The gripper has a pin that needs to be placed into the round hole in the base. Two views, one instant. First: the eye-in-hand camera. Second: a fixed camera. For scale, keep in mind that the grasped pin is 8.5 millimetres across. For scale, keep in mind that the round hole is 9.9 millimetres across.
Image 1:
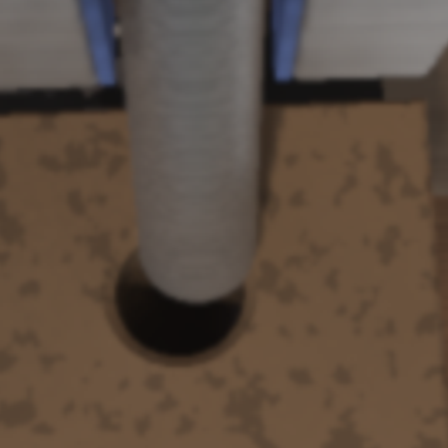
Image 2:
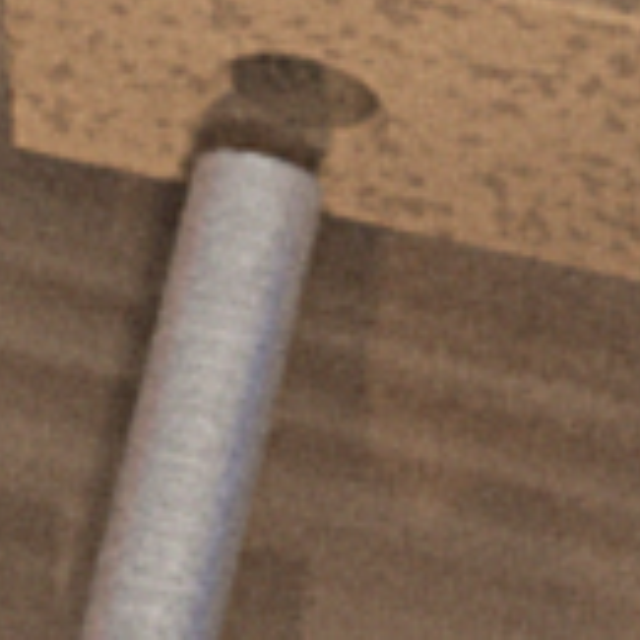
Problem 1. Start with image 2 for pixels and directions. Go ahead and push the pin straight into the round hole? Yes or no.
No. Tilt the pin's back end 8.6 deg toward the viewer, pivoting on its tip. Move the pin 1.2 mm to the right and 2.0 mm toward the viewer. Then push it straight in.
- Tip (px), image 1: (197, 247)
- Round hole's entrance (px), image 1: (179, 289)
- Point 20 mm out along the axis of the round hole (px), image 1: (174, 213)
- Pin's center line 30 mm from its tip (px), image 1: (192, 39)
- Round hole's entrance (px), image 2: (299, 101)
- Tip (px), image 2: (260, 178)
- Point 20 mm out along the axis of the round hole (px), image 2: (230, 374)
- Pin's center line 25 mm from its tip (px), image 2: (170, 547)
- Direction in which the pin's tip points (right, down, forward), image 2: [0.26, -0.86, 0.44]
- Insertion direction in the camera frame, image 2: [0.26, -0.78, 0.56]
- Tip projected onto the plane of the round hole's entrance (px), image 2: (277, 110)
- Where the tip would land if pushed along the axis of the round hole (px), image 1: (198, 265)
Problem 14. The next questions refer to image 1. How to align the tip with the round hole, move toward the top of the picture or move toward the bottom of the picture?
Down
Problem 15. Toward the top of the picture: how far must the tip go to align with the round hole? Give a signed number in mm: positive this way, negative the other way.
-1.9
